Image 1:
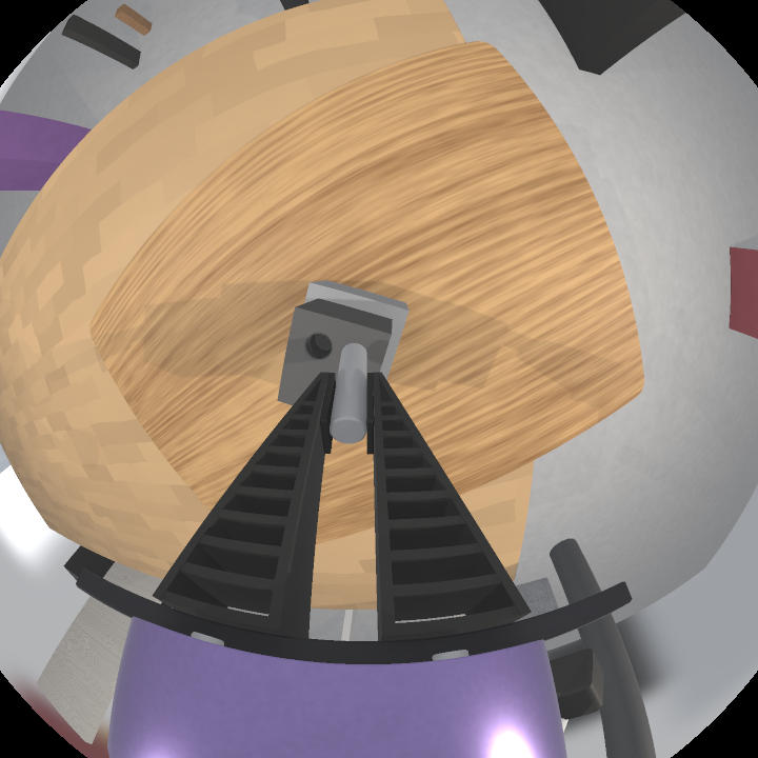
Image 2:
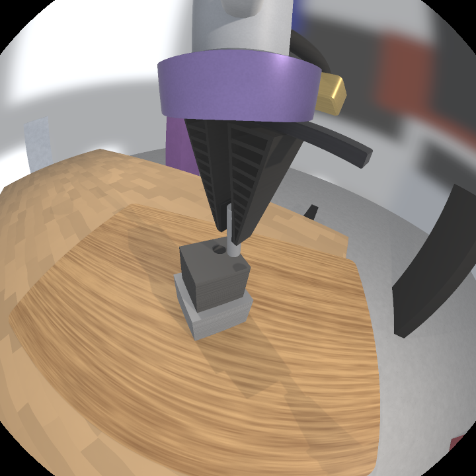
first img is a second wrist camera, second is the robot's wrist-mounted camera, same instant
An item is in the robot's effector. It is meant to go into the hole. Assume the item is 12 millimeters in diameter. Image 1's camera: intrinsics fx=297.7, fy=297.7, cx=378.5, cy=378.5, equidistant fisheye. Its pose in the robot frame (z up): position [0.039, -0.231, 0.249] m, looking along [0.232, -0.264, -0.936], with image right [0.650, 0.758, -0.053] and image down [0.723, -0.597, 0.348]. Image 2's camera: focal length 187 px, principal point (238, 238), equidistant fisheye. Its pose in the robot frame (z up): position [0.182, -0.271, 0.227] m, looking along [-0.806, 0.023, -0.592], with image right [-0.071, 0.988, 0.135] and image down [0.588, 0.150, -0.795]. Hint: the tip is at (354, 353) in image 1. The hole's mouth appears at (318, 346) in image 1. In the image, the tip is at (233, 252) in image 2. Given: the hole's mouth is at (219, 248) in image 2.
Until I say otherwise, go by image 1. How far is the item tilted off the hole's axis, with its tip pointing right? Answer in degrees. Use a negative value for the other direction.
-5
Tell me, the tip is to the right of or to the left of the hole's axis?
right
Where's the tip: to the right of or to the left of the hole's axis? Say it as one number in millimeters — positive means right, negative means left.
19.4
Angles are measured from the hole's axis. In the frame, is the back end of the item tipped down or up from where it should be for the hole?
down
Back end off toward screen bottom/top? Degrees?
Toward screen bottom, 12°
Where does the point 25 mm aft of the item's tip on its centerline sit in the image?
(351, 383)
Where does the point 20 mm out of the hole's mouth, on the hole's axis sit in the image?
(307, 358)
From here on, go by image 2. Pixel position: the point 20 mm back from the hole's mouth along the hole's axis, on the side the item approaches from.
(221, 232)
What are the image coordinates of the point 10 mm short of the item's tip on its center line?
(233, 245)
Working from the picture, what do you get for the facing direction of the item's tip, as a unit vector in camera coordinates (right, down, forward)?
[-0.04, 0.66, 0.75]
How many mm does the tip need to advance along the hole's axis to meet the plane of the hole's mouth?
9.8 mm
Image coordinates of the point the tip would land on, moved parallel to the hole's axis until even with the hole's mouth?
(232, 260)
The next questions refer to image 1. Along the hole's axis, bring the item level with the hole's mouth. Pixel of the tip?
(356, 348)
